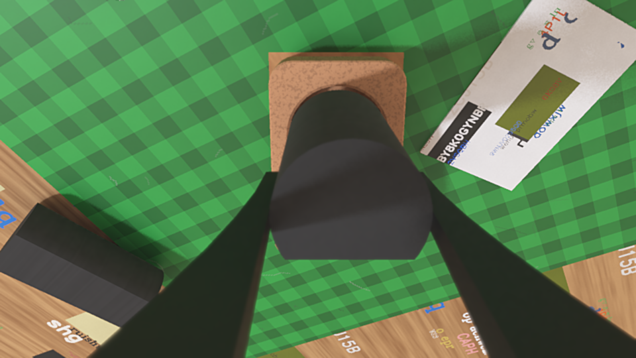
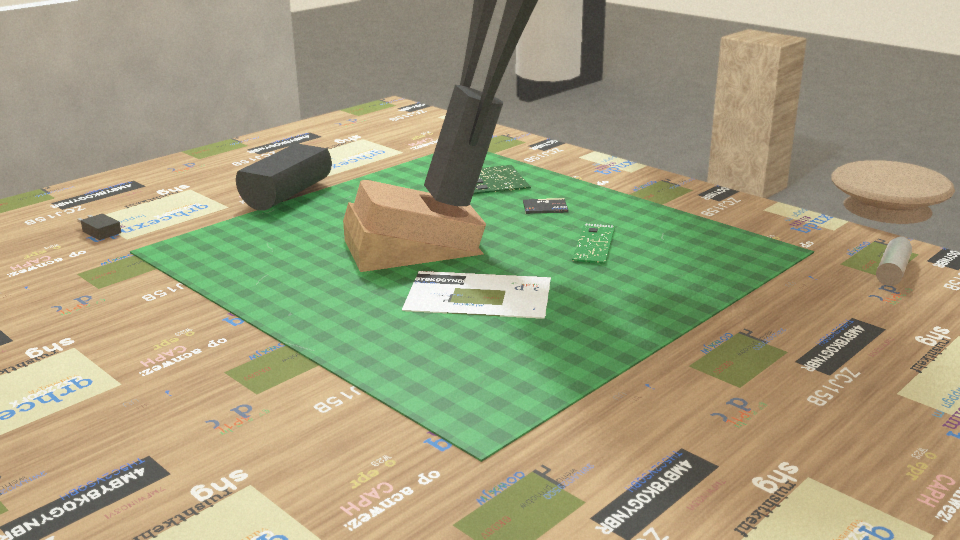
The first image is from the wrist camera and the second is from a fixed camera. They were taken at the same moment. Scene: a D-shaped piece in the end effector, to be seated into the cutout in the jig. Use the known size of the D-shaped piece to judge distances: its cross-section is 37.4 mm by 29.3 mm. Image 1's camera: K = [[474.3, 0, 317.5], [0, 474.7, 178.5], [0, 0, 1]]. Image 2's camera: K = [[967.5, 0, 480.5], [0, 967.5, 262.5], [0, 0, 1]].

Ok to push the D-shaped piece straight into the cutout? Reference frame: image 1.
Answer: Yes. It's lined up and straight, so guide it straight in.
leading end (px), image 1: (338,140)
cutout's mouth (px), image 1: (337,135)
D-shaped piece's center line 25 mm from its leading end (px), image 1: (341,159)
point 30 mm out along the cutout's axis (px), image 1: (341,157)
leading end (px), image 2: (443,195)
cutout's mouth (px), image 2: (440,205)
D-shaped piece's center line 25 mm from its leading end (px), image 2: (454,161)
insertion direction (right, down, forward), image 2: [-0.30, 0.90, 0.31]
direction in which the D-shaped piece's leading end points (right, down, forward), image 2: [-0.31, 0.90, 0.31]
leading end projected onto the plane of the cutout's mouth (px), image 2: (440,205)
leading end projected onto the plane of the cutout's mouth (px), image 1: (337,135)

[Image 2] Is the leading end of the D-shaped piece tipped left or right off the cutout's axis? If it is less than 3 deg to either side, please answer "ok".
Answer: ok

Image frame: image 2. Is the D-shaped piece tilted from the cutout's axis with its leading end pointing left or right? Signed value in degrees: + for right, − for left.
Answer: 0

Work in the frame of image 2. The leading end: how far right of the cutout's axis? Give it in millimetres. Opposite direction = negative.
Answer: 0.0
